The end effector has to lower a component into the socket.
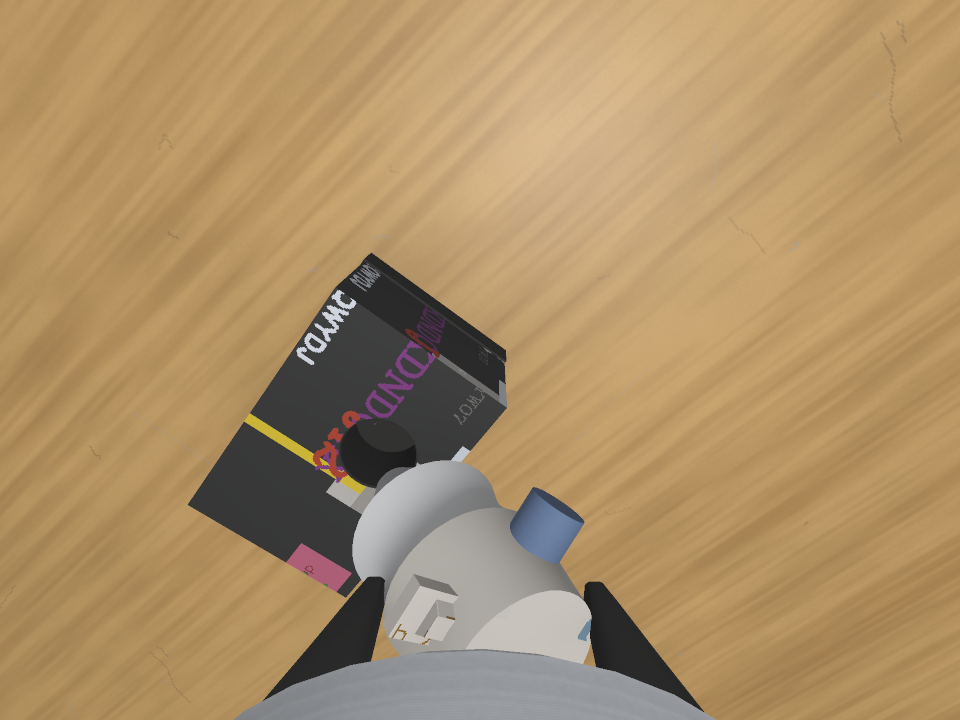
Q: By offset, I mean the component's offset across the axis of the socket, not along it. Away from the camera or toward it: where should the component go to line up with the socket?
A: Toward it
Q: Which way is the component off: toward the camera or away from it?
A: Away from the camera, 1.3 mm.
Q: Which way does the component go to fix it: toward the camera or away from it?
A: Toward the camera, 1.3 mm.
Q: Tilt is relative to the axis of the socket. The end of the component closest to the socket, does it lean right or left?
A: It leans left.
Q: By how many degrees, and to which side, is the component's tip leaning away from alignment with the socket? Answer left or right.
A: 28 degrees, left
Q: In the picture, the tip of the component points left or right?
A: left
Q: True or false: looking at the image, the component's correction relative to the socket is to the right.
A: False
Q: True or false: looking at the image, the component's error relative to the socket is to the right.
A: True
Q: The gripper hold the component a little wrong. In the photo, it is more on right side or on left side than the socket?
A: Right side
